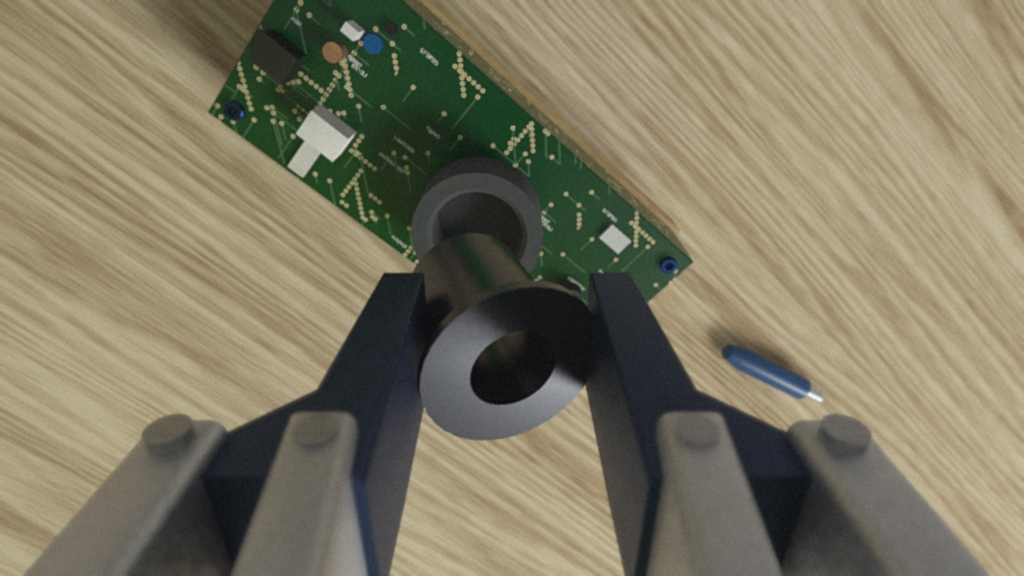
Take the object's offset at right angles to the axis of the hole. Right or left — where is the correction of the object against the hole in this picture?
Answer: Right
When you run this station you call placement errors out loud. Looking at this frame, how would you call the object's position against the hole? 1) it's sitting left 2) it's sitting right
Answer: 1
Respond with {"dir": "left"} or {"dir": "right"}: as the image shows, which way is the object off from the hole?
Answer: {"dir": "left"}
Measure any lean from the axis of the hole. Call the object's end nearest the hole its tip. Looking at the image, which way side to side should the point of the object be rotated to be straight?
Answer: Right
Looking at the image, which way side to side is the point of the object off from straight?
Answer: Left
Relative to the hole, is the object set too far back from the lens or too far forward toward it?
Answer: Too far forward toward the lens, 5.3 mm.
